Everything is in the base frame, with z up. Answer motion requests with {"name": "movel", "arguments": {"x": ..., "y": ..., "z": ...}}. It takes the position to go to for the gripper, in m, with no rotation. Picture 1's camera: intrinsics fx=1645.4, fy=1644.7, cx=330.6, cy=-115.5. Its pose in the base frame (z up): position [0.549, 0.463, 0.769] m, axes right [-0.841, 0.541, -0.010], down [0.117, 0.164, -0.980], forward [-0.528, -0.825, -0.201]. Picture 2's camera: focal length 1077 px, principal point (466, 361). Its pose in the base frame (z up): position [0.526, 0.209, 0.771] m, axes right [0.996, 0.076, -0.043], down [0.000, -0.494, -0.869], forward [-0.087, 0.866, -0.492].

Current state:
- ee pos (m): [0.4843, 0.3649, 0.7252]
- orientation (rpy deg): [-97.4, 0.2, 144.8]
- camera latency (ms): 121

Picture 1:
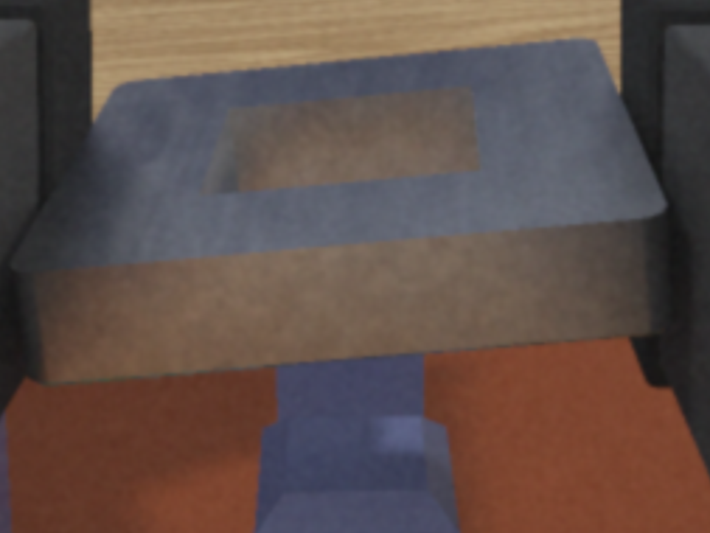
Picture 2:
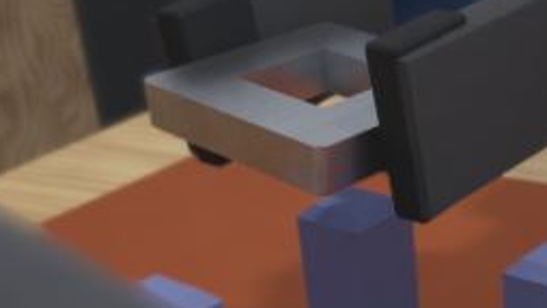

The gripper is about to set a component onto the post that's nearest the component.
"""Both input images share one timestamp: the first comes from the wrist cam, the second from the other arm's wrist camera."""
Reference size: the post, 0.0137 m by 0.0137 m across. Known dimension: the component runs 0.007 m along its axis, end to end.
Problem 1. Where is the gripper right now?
[0.4843, 0.3649, 0.7252]
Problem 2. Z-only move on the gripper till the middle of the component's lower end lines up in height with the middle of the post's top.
{"name": "movel", "arguments": {"x": 0.4843, "y": 0.3649, "z": 0.7108}}
